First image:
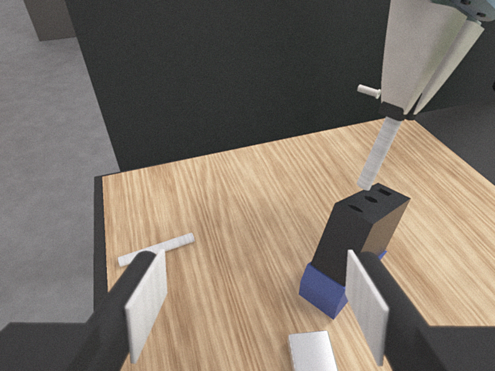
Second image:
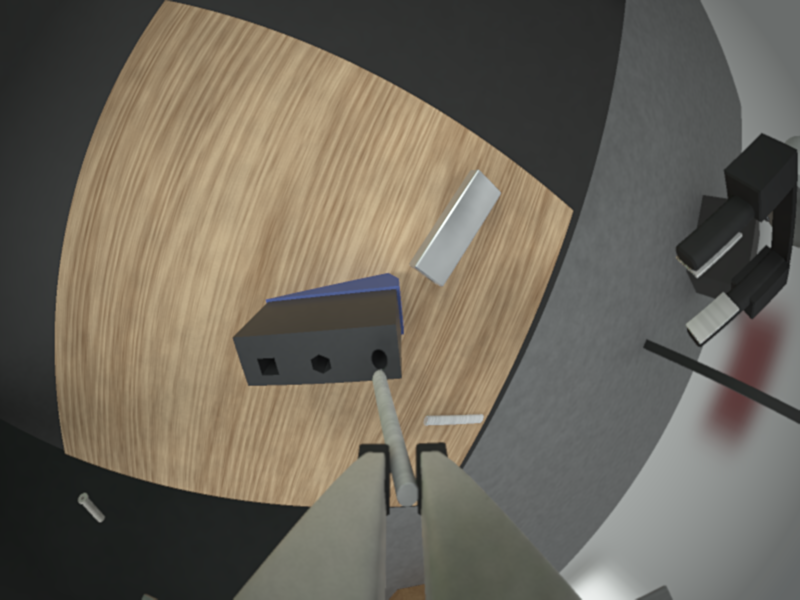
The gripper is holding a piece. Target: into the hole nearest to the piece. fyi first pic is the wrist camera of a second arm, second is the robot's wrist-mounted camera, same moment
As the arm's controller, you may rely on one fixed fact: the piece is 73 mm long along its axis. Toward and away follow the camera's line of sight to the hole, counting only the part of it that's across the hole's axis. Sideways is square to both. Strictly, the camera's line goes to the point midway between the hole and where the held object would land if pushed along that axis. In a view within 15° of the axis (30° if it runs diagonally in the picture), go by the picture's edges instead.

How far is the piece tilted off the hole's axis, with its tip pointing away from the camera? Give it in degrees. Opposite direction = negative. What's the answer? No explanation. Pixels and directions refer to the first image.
10
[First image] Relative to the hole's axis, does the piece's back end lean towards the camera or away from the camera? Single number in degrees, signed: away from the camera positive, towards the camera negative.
-10
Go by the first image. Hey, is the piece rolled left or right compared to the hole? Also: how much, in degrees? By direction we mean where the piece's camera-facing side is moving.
5 deg left
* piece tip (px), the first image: (362, 186)
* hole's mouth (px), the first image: (355, 207)
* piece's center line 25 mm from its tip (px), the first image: (376, 157)
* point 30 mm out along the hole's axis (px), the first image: (370, 172)
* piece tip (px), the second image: (379, 380)
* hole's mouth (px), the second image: (379, 360)
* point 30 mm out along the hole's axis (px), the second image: (375, 393)
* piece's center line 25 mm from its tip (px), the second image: (386, 409)
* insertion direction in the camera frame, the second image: [-0.01, -0.33, 0.94]
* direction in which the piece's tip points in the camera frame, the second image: [-0.16, -0.24, 0.96]
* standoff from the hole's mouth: 18.0 mm
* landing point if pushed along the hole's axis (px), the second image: (381, 361)
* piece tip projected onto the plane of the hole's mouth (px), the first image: (353, 207)
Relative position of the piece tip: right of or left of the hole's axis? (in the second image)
right
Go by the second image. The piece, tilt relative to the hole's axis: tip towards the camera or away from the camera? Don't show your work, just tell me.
away
